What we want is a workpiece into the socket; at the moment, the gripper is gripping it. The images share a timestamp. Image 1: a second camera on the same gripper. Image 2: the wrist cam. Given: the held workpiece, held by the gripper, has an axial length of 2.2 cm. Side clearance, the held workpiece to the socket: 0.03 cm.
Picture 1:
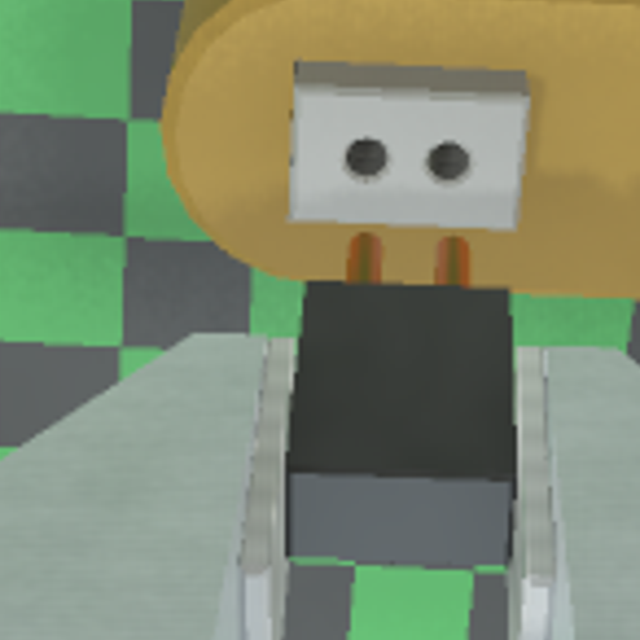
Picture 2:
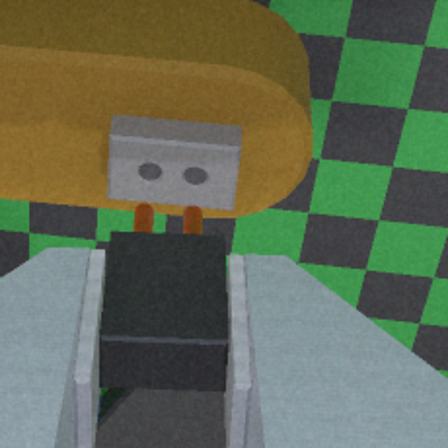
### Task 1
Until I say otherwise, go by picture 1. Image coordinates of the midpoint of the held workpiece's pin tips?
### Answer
(409, 247)

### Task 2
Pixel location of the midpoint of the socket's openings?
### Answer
(407, 161)

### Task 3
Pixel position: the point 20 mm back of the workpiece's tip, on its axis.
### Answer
(400, 485)

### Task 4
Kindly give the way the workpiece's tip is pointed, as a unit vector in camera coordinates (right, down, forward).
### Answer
[0.03, -0.49, 0.87]

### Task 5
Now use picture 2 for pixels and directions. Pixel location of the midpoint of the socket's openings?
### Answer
(172, 175)

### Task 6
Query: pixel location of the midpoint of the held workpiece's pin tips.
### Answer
(168, 212)

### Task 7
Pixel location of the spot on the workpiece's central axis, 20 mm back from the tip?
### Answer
(163, 346)

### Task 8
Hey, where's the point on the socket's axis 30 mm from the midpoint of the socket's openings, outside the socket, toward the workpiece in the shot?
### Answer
(149, 395)

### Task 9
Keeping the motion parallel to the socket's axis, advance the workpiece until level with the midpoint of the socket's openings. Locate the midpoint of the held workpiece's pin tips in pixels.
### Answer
(173, 164)

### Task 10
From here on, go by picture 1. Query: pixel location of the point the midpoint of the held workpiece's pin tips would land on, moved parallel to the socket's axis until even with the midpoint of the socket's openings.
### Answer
(405, 185)

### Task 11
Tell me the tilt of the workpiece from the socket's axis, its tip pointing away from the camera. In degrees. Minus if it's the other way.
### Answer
-6

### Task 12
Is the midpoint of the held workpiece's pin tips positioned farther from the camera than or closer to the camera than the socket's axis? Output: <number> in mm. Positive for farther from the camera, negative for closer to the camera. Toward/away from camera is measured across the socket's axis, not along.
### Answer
1.7

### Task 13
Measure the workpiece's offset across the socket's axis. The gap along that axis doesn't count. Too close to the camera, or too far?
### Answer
Too far.

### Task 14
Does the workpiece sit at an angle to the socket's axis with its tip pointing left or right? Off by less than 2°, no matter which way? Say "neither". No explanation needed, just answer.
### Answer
right

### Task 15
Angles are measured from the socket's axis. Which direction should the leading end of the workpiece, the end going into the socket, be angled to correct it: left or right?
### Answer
left

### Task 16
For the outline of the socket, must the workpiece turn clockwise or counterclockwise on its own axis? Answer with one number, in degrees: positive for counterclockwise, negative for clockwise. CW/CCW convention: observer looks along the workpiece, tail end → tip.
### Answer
-2
